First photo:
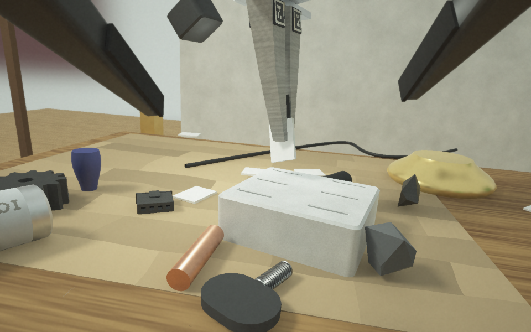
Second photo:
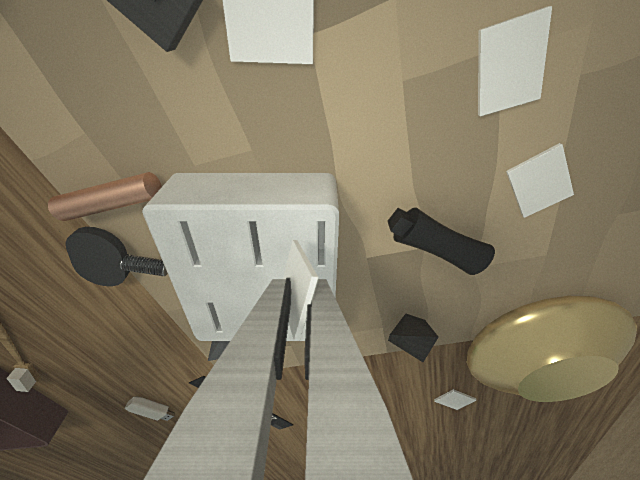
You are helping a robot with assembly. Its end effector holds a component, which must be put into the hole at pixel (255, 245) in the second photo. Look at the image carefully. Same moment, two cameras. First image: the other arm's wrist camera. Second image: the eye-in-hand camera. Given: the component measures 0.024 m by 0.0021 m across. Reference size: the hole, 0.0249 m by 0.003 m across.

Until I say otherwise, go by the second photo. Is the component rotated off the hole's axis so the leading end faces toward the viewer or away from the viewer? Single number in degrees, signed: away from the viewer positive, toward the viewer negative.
+19
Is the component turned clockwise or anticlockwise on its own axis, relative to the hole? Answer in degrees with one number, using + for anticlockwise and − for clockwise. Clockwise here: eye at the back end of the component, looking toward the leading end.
-18
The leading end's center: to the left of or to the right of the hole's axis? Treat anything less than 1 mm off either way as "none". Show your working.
Leading end at (288, 266), hole at (255, 245)
Gap along the axis ≈ 12.7 mm
Pushed straight in, it lands at (290, 247)
Its miss has a component of 34.4 px to the right
Scale that way ≈ 2.26 px/mm
Offset = 34.4 / 2.26 = 15.2 mm
=> Right
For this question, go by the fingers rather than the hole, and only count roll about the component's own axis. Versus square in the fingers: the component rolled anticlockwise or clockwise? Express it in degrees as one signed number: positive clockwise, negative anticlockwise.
+16
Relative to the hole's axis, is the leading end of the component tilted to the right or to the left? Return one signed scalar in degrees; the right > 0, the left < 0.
-12
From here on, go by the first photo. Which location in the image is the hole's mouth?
(272, 181)
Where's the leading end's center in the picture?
(283, 161)
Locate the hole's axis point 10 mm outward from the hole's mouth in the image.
(273, 168)
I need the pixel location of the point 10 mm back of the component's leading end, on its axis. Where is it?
(282, 148)
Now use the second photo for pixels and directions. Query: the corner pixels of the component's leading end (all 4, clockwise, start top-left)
(292, 239), (297, 240), (284, 291), (279, 291)
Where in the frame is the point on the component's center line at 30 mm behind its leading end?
(304, 306)
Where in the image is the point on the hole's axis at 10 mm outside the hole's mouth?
(251, 260)
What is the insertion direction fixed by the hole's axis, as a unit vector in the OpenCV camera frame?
[0.00, -0.61, 0.79]
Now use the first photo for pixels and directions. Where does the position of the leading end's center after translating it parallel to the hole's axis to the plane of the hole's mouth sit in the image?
(282, 176)
